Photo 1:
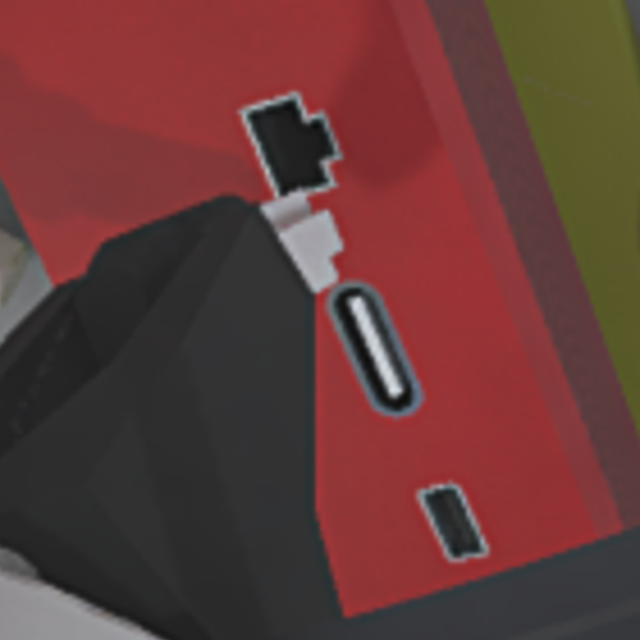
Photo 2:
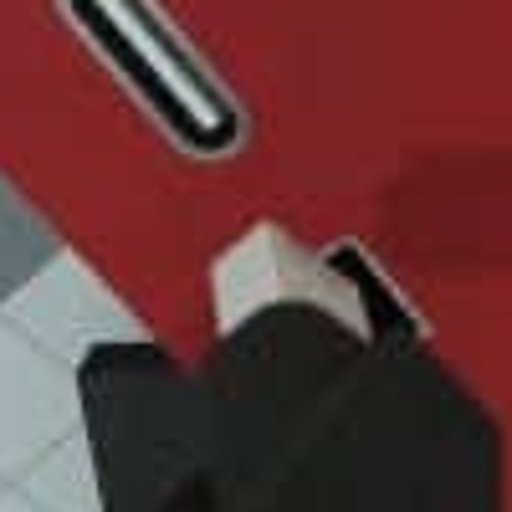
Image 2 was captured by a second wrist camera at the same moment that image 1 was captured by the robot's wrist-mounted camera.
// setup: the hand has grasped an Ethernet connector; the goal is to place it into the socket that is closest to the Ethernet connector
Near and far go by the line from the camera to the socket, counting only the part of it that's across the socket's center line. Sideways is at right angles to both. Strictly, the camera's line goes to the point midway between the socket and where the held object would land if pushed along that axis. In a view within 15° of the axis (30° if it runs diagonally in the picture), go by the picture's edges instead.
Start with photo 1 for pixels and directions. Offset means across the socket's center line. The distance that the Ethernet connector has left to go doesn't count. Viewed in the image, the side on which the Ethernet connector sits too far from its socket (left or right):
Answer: Right
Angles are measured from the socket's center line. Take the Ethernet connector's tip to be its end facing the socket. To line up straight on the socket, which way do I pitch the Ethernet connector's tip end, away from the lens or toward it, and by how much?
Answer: Toward the lens, 2°
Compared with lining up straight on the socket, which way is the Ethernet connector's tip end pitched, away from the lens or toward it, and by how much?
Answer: Away from the lens, 2°
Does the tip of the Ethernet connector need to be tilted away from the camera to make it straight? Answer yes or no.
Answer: no
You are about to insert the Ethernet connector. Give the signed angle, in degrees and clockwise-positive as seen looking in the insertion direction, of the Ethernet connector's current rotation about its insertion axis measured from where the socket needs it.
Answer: -6°
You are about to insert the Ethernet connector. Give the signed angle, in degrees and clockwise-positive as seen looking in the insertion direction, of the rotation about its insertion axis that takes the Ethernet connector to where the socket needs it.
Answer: +6°
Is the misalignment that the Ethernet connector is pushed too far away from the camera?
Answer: Yes
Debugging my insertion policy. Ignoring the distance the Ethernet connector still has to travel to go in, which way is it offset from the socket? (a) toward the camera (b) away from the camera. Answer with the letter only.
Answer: b
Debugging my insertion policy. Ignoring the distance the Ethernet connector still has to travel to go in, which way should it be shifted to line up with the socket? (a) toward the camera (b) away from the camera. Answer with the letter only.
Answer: a
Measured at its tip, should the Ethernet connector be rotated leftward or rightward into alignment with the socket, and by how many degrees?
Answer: Leftward, 18°
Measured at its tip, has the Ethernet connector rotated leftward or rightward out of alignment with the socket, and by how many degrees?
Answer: Rightward, 18°
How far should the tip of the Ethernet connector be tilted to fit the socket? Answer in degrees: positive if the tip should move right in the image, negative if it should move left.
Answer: -18°
